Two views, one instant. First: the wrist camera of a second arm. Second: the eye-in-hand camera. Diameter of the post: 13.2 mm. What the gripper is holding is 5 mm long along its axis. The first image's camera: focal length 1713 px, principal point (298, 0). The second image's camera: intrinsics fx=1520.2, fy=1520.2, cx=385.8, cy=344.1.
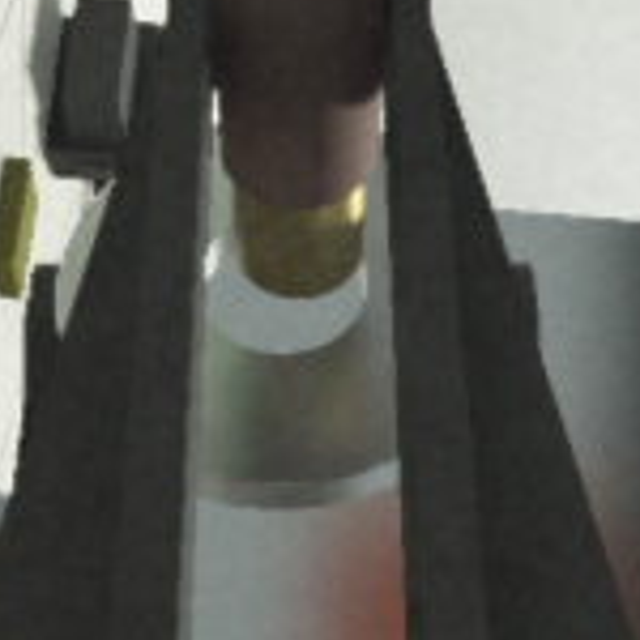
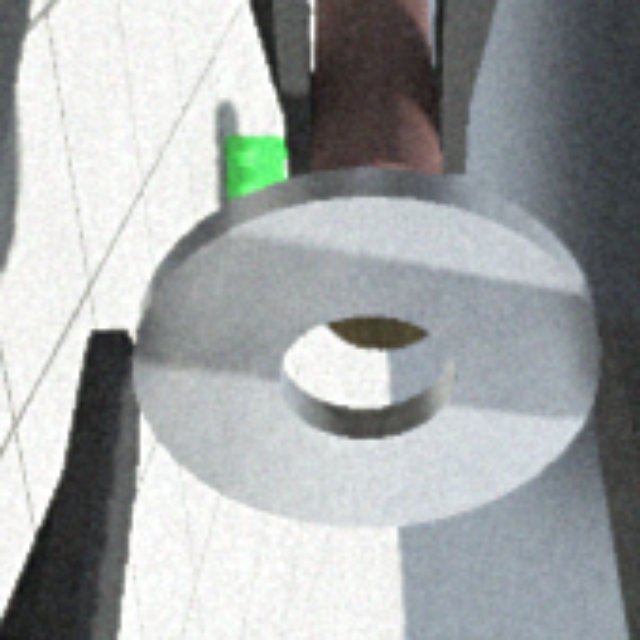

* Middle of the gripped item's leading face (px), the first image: (282, 281)
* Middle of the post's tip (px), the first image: (298, 246)
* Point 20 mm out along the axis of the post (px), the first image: (298, 357)
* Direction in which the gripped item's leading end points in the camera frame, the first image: [0.00, -0.71, -0.70]
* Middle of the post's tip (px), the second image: (381, 307)
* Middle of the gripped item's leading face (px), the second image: (366, 348)
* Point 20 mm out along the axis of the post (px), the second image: (387, 446)
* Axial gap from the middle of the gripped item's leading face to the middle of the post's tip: 6.1 mm
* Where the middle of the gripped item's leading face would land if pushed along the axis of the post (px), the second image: (365, 308)
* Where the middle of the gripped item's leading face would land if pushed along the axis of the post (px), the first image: (281, 245)
